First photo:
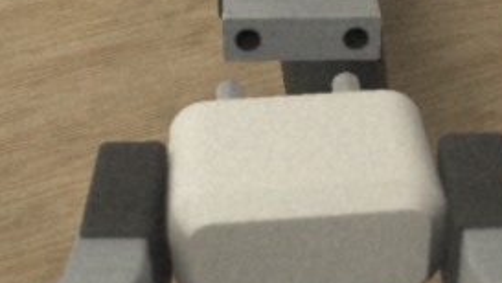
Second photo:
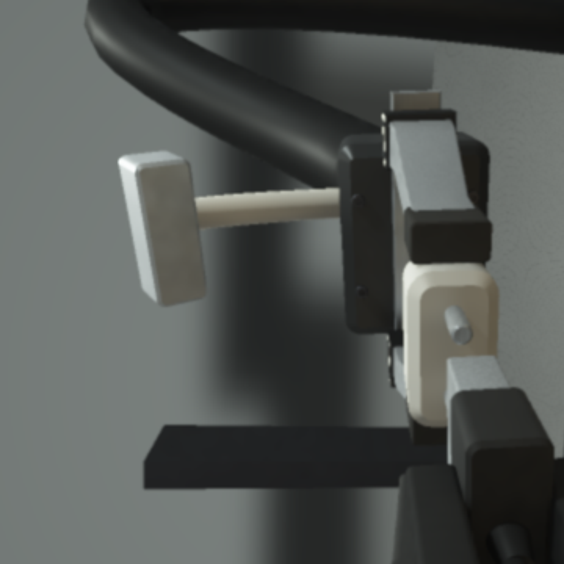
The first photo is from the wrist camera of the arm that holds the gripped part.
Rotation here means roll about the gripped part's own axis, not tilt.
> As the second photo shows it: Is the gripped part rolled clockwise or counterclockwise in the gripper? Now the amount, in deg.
0°
